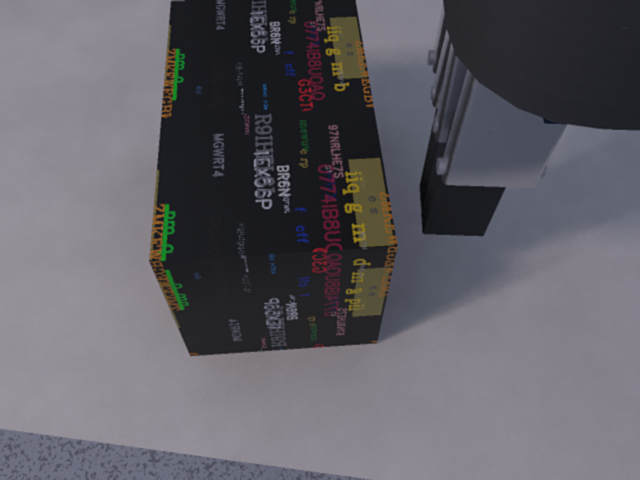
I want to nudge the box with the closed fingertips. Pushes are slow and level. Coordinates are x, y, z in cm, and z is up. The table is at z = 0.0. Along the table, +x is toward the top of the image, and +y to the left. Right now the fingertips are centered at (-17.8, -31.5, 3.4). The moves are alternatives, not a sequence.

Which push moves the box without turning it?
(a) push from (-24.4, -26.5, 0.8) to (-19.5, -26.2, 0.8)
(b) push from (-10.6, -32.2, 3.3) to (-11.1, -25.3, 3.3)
(a)
